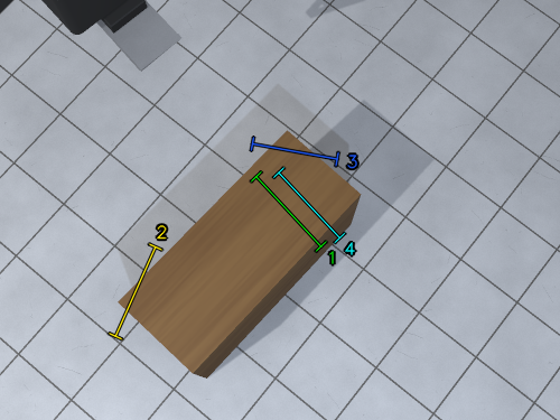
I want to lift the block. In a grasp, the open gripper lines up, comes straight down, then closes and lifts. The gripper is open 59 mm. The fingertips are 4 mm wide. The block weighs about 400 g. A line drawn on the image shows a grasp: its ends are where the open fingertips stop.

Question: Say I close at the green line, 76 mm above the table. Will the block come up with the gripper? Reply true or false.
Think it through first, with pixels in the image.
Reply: Open fingertips: (256, 176) and (321, 246)
Way in: clear.
Between the pads: nothing. They close 5 mm short of it.
Answer: false
